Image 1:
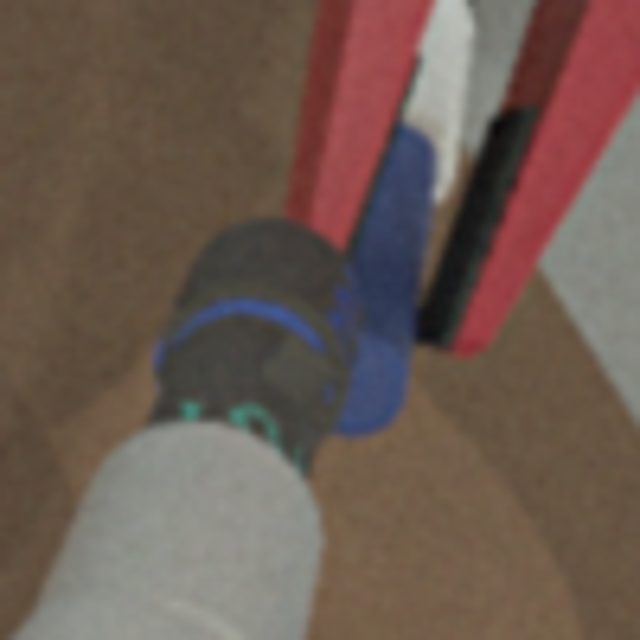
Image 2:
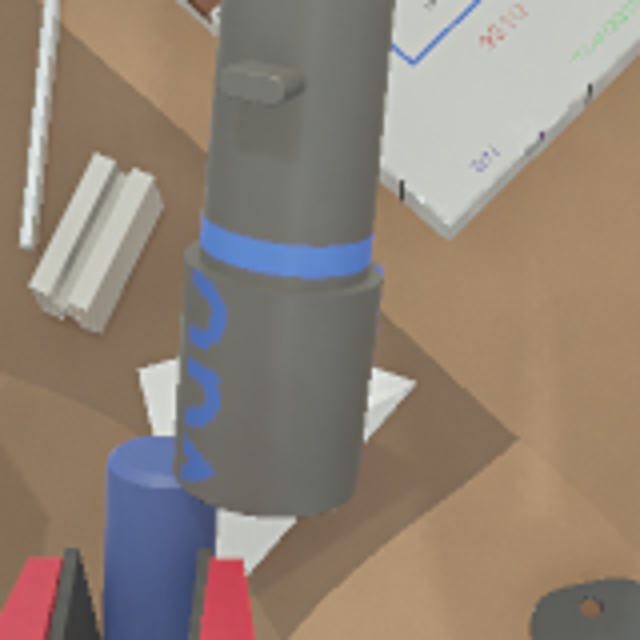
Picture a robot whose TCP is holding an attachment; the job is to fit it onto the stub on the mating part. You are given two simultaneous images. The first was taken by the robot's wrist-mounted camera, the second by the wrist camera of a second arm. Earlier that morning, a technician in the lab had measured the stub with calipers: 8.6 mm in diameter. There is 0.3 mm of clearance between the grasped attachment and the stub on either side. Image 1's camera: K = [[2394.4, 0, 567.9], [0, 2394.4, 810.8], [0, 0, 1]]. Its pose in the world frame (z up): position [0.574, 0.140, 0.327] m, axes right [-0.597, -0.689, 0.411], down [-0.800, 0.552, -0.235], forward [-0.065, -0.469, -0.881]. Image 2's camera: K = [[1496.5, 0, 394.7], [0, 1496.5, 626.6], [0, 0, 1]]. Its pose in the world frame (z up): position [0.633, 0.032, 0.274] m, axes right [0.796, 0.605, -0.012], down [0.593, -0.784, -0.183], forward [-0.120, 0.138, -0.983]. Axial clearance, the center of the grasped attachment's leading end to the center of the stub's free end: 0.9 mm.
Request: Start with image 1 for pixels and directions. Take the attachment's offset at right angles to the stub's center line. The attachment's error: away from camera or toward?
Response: Toward the camera.

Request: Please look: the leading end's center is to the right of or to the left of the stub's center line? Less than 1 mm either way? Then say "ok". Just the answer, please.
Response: Left
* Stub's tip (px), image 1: [350, 388]
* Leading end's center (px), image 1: [274, 304]
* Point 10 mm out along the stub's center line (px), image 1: [340, 435]
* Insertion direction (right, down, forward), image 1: [-0.01, -0.50, 0.87]
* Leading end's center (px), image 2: [265, 478]
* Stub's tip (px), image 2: [165, 454]
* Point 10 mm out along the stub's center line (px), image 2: [172, 327]
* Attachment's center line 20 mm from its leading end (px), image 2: [290, 203]
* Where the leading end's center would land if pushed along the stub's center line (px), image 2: [264, 489]
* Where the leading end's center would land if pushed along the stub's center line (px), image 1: [275, 300]

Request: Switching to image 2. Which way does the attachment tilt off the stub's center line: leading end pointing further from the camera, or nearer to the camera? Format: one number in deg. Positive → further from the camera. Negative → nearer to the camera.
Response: 0
